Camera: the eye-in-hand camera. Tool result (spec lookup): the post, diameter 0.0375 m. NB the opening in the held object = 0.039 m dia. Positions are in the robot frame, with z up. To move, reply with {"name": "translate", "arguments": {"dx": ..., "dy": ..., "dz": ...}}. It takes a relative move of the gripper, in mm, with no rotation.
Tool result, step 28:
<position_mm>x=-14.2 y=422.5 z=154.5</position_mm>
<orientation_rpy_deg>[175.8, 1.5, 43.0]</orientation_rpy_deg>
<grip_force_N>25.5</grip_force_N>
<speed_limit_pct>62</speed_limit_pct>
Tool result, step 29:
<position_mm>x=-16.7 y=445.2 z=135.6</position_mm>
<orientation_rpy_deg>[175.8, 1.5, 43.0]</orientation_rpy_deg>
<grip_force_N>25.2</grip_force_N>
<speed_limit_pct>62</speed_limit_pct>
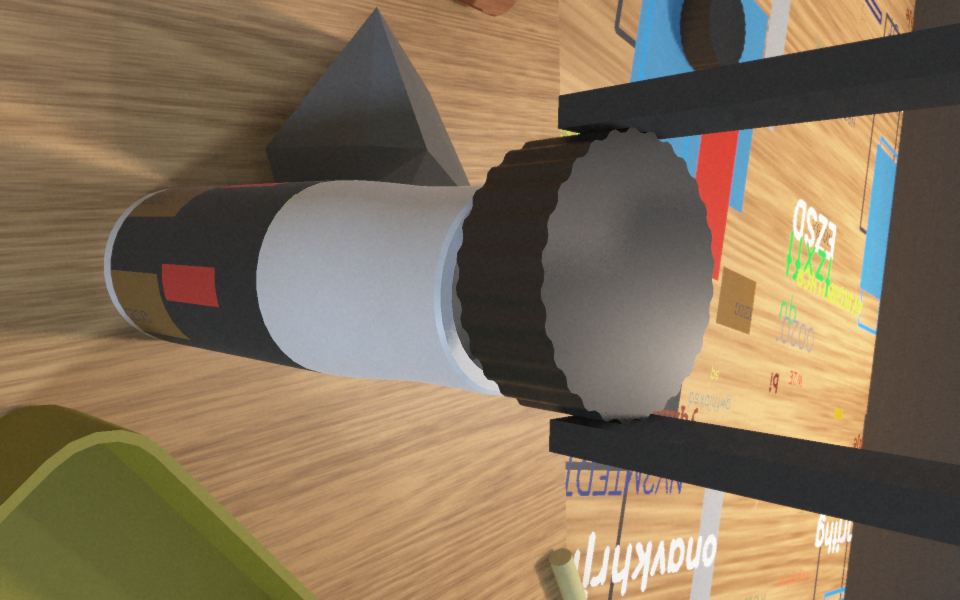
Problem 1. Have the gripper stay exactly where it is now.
{"name": "translate", "arguments": {"dx": 0.0, "dy": 0.0, "dz": 0.0}}
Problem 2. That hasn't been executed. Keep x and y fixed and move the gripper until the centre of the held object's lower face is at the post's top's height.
{"name": "translate", "arguments": {"dx": 0.0, "dy": 0.0, "dz": -12.5}}
